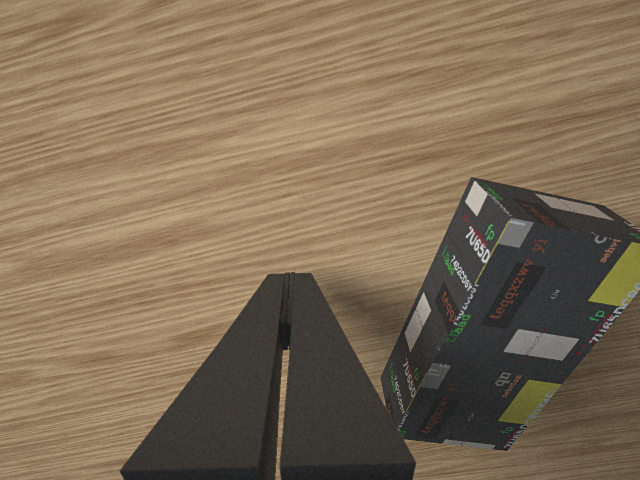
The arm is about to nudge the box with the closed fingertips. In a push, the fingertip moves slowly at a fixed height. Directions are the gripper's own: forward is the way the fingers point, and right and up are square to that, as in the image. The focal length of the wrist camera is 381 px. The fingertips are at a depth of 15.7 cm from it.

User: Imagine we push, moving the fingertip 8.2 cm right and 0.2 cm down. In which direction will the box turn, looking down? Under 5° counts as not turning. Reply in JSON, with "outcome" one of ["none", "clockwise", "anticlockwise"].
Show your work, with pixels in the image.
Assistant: The push goes from (290, 284) to (486, 285).
In the image, it goes mostly right.
The center of mass is at (491, 329). Projected to the push's height, it's at (486, 320).
The push's line passes above the center of mass.
Pushing right, above the center of mass, turns it clockwise.
Answer: {"outcome": "clockwise"}

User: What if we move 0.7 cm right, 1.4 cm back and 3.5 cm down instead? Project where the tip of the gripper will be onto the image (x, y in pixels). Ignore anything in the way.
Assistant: (308, 370)

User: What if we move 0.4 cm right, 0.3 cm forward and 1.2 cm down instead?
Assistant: (301, 302)
